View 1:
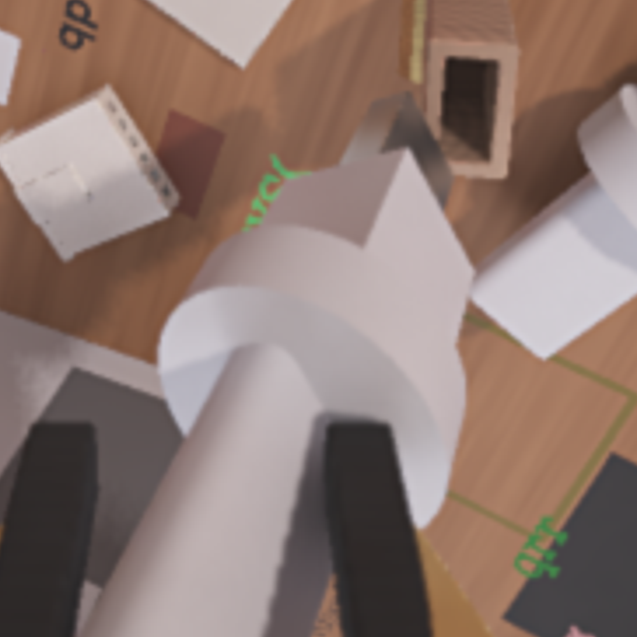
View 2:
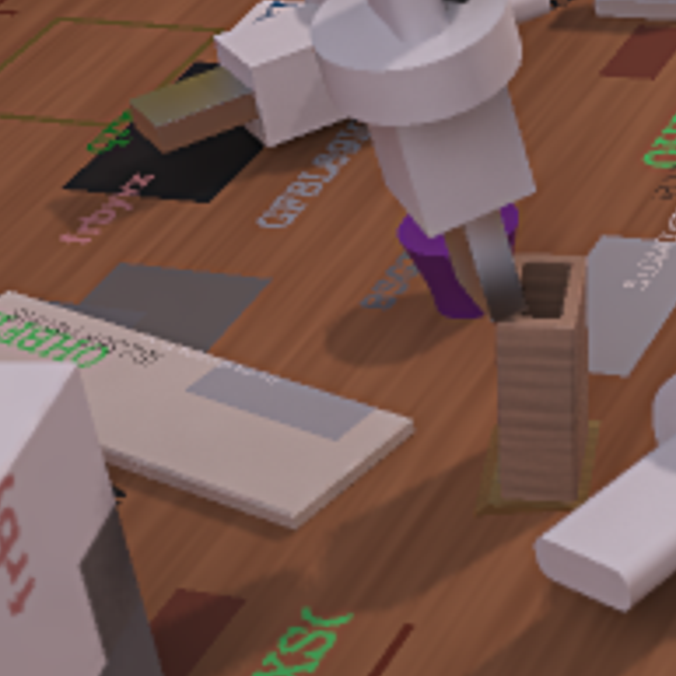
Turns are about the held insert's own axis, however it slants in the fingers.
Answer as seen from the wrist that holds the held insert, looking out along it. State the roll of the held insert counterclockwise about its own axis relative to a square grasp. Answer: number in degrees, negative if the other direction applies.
31
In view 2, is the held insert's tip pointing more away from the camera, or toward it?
away
